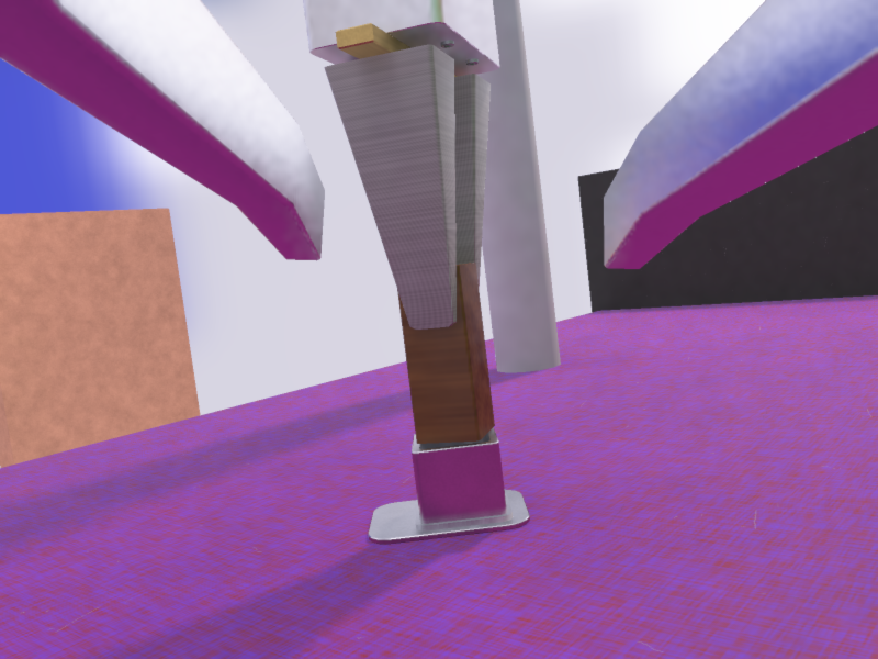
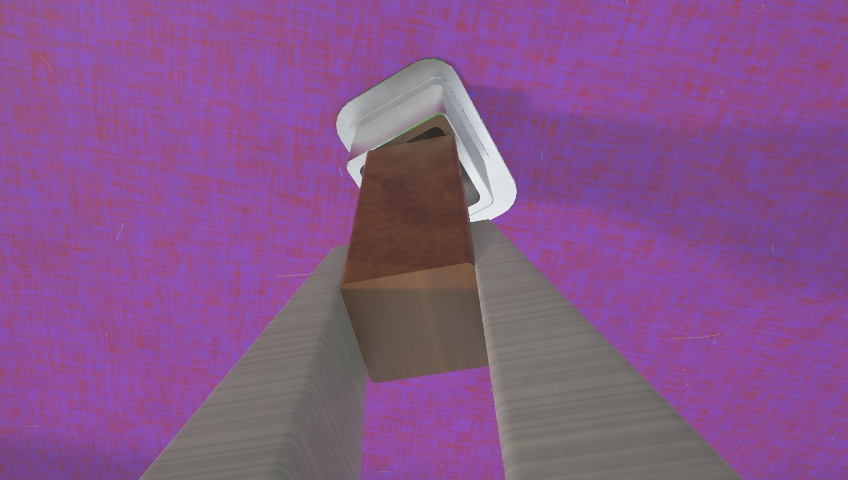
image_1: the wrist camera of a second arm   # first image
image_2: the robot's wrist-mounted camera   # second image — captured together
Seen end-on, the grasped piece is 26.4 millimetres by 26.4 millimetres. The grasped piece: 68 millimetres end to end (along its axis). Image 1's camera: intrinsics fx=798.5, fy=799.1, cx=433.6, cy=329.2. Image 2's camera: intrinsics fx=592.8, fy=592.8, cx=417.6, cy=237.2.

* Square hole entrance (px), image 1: [454, 437]
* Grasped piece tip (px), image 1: [456, 434]
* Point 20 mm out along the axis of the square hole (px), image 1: [448, 389]
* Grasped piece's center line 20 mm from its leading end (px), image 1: [450, 386]
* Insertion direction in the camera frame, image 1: [0.12, 0.99, 0.09]
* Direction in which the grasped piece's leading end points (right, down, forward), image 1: [0.12, 0.99, 0.09]
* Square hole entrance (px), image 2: [420, 184]
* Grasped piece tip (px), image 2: [418, 183]
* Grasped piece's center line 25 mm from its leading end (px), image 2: [418, 223]
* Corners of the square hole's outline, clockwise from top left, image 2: [356, 168], [438, 124], [482, 200], [404, 239]
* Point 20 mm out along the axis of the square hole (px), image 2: [421, 215]
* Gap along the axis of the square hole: 1.2 mm
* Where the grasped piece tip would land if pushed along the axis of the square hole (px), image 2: [418, 181]
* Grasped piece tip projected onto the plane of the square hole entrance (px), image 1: [457, 437]

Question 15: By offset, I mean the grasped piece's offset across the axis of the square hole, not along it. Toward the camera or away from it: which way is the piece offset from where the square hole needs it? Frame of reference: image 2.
Toward

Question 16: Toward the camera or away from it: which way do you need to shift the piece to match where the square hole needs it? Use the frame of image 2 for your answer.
Away

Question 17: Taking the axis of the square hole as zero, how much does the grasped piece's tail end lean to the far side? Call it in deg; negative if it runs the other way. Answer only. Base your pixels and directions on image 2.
0

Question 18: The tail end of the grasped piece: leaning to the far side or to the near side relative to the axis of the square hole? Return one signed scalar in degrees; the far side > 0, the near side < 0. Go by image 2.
0

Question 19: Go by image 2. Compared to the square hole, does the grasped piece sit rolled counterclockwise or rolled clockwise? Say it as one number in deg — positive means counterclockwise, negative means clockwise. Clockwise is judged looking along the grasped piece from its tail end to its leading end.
-18

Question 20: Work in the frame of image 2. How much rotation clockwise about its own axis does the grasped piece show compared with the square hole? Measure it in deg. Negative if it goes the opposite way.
18
